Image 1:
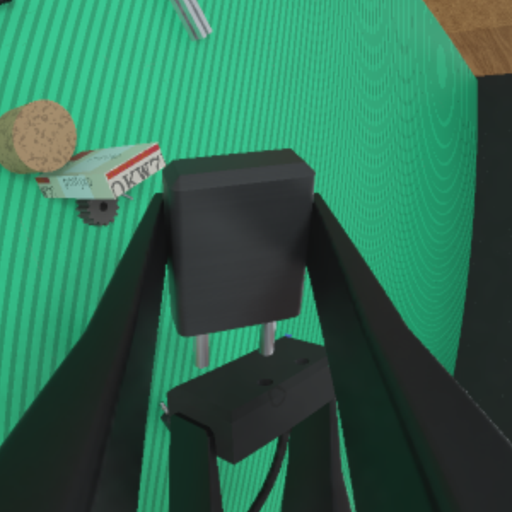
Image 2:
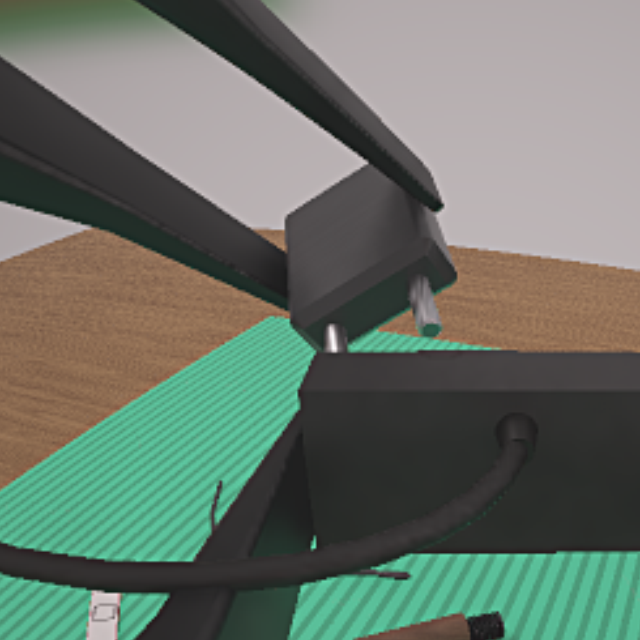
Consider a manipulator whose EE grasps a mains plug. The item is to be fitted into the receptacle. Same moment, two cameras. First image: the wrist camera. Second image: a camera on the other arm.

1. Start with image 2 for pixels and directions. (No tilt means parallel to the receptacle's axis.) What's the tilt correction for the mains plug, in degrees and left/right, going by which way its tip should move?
14° left

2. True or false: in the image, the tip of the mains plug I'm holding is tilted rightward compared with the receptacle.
True

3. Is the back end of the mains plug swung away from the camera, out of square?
No

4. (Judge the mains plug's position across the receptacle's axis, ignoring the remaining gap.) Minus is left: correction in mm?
22 mm

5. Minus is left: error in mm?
-22 mm

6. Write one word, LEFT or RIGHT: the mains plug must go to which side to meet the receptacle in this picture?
RIGHT

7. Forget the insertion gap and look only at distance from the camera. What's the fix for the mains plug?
Move it toward the camera.

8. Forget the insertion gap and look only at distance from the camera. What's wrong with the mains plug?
Too far from the camera.

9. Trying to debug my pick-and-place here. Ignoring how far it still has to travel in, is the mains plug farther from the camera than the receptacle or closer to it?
Farther
